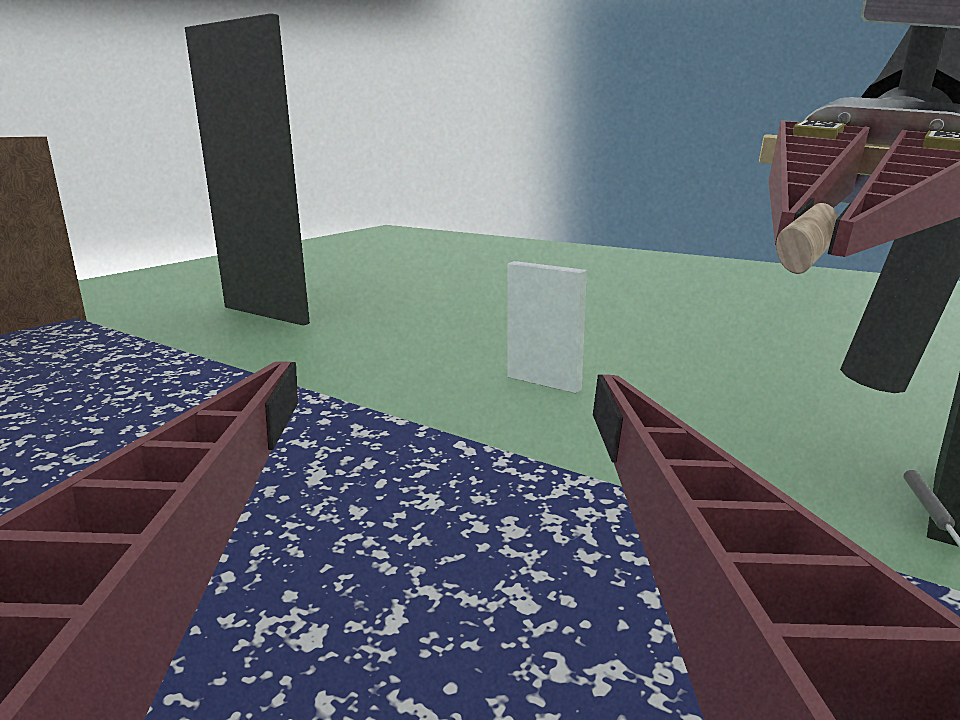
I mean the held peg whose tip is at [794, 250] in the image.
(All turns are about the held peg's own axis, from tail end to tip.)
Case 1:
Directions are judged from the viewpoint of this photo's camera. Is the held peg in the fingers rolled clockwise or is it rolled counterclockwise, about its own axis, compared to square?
counterclockwise
